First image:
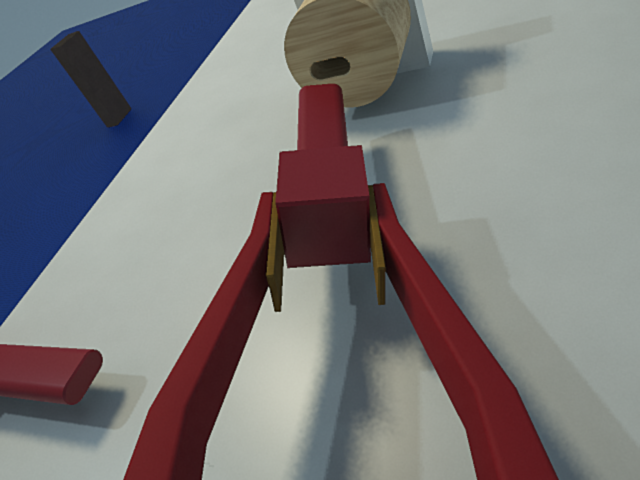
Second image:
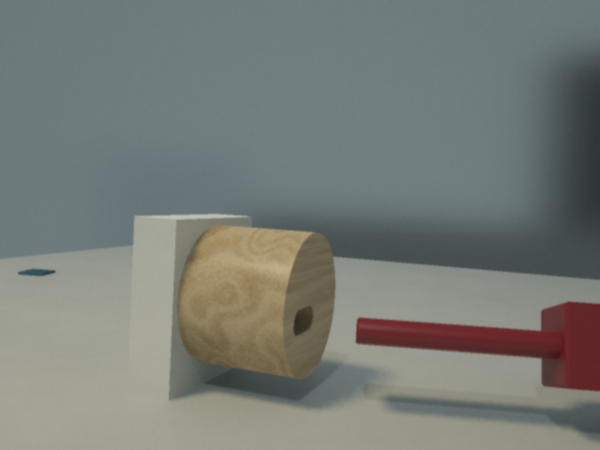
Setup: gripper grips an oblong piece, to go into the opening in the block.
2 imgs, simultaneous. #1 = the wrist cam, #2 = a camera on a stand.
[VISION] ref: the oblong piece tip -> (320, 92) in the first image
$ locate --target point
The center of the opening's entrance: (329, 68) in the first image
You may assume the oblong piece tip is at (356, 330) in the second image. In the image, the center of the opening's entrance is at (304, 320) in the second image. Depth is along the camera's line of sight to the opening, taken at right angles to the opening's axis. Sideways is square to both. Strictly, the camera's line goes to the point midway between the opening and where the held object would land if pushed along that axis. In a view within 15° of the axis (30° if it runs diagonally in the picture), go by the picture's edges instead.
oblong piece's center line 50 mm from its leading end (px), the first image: (322, 152)
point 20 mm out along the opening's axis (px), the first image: (319, 90)
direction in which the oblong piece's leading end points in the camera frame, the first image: [-0.02, -0.66, 0.75]
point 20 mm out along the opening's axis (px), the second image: (356, 327)
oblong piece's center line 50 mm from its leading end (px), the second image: (498, 341)
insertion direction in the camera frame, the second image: [-0.93, -0.07, 0.37]
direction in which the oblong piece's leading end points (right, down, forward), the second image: [-0.99, -0.06, 0.09]
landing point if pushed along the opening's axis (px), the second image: (304, 323)
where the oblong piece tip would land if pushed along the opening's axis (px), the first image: (330, 71)
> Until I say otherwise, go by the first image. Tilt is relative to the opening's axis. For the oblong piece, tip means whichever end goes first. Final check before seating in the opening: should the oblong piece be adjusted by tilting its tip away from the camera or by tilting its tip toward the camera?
It should be adjusted by tilting its tip 11° toward the camera.
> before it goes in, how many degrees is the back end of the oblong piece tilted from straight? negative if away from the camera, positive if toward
+11°
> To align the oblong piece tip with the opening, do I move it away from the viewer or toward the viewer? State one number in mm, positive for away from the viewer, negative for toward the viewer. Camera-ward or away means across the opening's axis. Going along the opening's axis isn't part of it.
-1
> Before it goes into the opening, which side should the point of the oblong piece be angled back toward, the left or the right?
It should be angled back toward the right.
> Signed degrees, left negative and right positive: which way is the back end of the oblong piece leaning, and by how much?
+12°
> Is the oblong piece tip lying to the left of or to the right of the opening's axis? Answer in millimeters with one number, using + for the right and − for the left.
1
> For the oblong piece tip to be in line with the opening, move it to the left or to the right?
left
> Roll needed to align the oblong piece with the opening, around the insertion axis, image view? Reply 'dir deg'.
ccw 15
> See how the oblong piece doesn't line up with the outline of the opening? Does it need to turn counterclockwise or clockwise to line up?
counterclockwise
